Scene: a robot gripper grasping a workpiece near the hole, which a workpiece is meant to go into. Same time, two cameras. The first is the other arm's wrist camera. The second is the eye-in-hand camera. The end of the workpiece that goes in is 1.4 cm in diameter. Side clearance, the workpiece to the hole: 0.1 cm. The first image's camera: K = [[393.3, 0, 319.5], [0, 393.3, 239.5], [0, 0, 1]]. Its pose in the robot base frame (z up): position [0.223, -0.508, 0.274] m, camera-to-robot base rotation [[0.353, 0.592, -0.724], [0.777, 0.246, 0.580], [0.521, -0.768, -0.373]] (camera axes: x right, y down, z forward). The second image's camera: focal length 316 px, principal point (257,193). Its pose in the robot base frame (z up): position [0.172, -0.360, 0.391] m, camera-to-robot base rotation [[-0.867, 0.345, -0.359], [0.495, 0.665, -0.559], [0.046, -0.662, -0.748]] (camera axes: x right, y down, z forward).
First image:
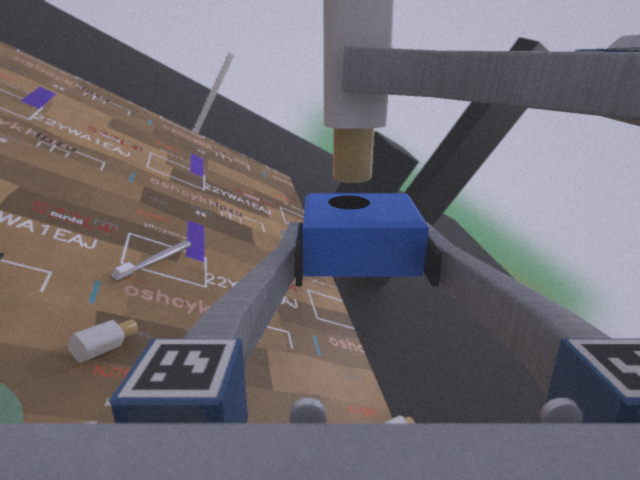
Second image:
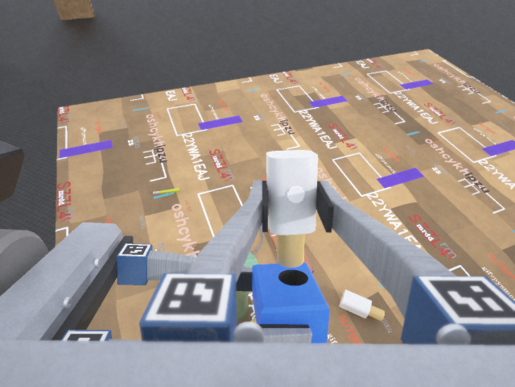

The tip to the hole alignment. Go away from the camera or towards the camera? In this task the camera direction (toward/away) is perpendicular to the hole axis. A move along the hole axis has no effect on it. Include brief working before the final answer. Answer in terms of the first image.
The first image: tip at (352,177), hole at (349,202)
The second image: tip at (290,261), hole at (293,277)
Let g be the gap along the axis, d the offset away from the first image's camera, and s the offset to the right in the first image
s ≈ 0.9 mm
In the first image it looks 9.0 mm out along the axis: 0.94 g + 0.33 d = 9.0
In the second image it looks -1.8 mm across the axis (right is positive): 0.99 d + 0.15 s = -1.8
Solving: g = 10.3 mm, d = -2.0 mm
Final answer: away
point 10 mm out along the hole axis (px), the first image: (349,176)
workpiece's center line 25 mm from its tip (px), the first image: (354,105)
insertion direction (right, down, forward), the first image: [0.00, 0.91, 0.42]
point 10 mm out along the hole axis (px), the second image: (293,260)
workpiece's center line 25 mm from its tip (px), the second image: (290,216)
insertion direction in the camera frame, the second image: [-0.01, 0.96, 0.29]
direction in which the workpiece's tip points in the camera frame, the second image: [0.02, 0.96, 0.29]
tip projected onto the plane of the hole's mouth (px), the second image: (289,278)
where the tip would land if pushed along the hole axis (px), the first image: (351,203)
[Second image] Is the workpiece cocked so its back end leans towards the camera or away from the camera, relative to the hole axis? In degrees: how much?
0°
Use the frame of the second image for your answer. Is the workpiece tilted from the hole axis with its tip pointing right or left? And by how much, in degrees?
2° right
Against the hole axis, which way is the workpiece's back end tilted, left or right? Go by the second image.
left
